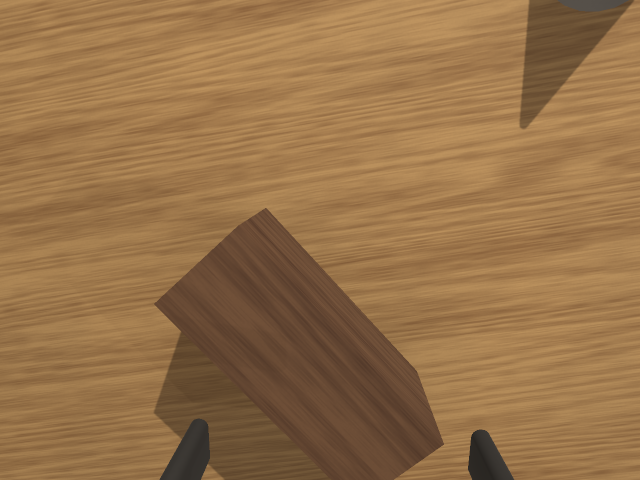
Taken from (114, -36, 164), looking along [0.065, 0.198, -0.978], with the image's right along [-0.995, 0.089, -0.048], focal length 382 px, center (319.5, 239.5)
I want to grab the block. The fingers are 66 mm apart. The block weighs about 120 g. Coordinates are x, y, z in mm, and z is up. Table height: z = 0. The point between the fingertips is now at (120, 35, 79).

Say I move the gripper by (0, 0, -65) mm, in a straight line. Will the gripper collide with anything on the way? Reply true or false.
true

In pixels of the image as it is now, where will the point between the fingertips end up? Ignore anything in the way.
(337, 332)

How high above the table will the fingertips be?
14 mm

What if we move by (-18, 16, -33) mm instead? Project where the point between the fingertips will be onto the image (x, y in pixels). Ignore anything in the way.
(394, 414)

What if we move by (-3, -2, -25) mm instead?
(345, 382)
